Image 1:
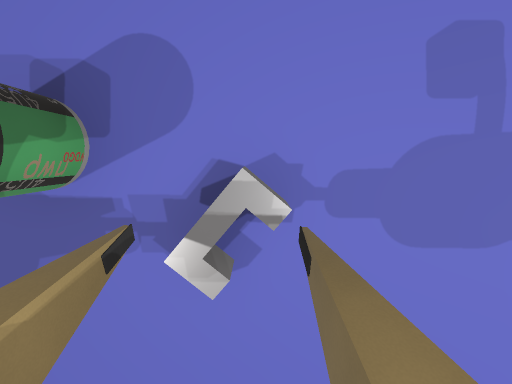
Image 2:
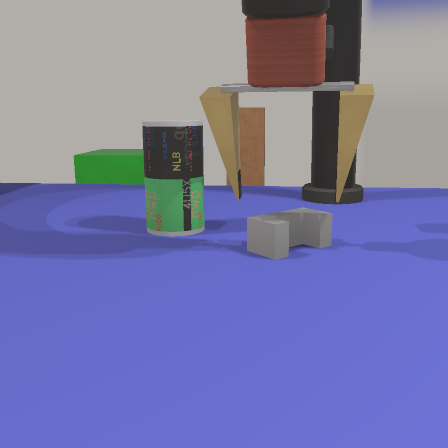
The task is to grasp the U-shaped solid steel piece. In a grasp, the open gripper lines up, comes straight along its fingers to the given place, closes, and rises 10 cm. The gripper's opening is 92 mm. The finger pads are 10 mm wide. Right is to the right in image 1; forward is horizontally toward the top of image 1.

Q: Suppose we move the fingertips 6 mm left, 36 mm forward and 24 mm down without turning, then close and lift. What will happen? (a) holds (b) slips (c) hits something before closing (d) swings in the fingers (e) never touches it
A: b
